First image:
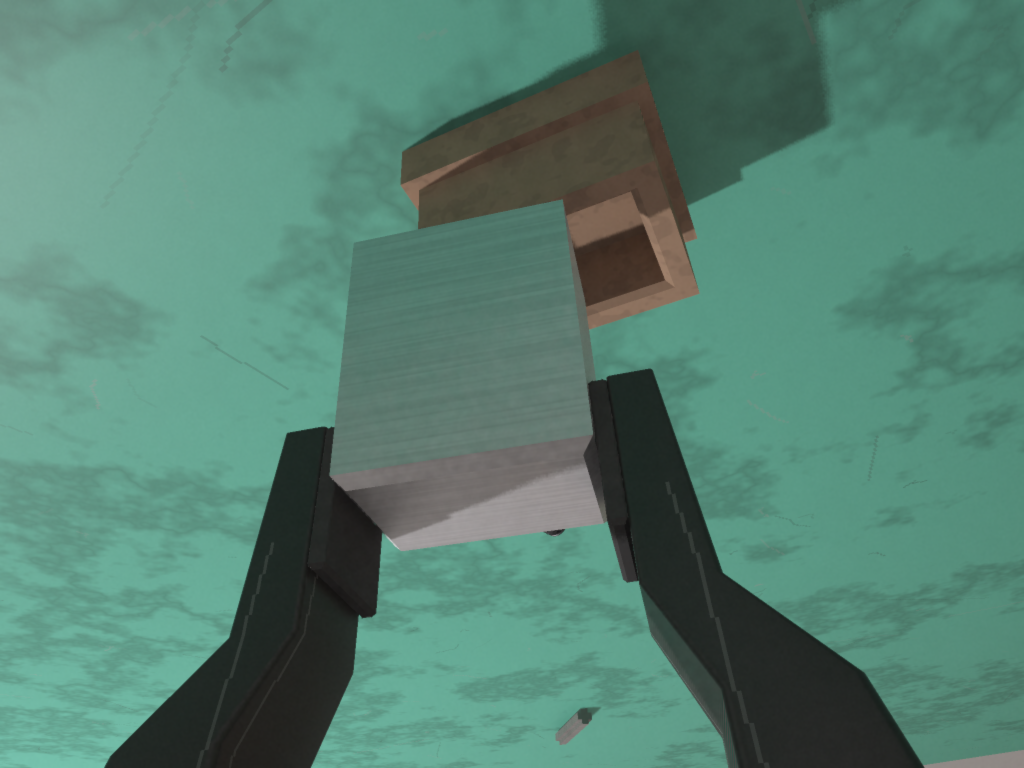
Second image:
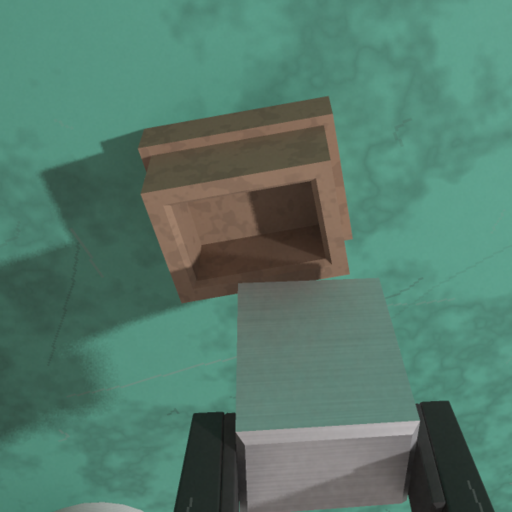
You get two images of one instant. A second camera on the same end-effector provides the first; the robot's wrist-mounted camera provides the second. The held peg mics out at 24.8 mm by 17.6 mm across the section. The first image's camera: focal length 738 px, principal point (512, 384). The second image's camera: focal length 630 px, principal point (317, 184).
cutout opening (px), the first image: (565, 273)
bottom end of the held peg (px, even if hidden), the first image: (475, 266)
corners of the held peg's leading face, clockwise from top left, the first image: (368, 240), (553, 202), (573, 289), (410, 320)
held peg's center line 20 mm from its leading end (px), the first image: (479, 399)
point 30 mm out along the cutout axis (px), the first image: (590, 452)
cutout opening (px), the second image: (251, 236)
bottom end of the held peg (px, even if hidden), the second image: (307, 314)
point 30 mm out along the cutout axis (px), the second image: (249, 363)
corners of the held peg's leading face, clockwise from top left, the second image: (245, 284), (370, 279), (364, 341), (247, 347)
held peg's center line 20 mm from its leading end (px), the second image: (318, 400)
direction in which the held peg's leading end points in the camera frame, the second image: [-0.10, -0.50, 0.86]
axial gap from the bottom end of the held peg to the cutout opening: 7.9 mm
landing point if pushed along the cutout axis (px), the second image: (304, 285)
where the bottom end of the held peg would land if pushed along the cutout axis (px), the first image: (474, 224)

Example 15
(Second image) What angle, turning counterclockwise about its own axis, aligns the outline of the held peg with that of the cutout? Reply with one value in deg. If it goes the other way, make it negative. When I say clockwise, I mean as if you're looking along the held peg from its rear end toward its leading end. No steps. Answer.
11

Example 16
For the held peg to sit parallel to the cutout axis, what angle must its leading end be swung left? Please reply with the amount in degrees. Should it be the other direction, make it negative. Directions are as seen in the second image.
-1

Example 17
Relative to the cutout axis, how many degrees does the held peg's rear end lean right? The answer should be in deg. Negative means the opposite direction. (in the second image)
1

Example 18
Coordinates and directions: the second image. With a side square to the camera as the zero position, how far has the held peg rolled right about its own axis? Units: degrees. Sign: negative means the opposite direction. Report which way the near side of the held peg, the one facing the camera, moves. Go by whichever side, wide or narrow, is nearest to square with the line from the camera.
7

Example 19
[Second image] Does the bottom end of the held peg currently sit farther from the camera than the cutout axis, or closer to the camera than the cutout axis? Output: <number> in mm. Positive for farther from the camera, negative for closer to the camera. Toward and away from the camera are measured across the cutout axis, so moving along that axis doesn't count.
12.5

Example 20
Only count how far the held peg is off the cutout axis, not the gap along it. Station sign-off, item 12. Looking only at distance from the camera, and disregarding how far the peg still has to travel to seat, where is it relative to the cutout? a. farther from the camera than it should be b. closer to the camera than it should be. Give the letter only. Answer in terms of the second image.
a

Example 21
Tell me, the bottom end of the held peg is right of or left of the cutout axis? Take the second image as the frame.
right

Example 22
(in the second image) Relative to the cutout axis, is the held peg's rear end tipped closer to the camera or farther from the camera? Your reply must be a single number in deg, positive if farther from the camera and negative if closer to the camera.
-2

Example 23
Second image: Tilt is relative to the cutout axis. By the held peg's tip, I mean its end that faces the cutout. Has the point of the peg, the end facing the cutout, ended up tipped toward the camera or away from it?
Away from it
